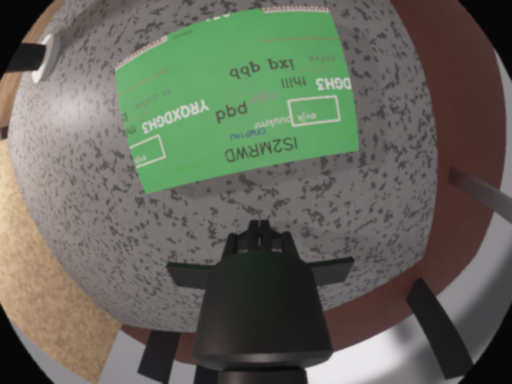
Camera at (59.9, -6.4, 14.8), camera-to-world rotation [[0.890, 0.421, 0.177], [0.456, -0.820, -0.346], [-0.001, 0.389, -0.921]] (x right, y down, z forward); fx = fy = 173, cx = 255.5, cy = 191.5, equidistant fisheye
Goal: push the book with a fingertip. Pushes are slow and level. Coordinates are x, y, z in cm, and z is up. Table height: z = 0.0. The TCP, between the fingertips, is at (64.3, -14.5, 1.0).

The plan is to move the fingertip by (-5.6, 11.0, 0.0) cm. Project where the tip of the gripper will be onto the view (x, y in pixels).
(260, 84)

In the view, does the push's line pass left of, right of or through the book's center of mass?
Right of it

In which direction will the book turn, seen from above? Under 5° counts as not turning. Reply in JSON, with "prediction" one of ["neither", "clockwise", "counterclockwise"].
{"prediction": "counterclockwise"}
